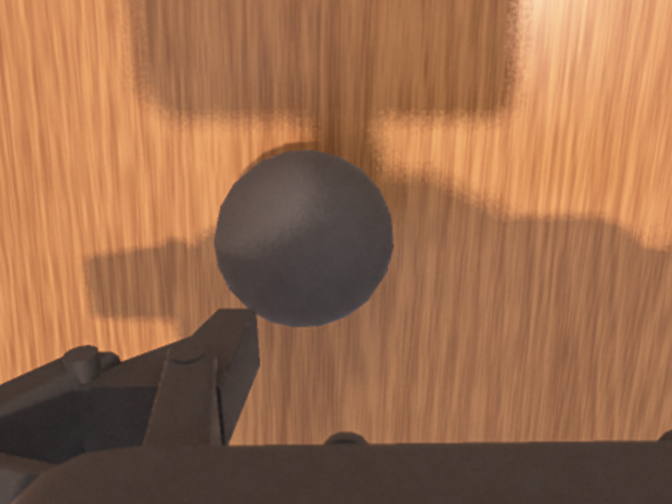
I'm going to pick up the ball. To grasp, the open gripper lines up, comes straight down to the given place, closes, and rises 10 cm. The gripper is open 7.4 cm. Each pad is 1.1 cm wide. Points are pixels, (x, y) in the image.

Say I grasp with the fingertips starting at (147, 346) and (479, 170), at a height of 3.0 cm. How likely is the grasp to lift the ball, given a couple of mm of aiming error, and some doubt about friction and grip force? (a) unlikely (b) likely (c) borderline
c
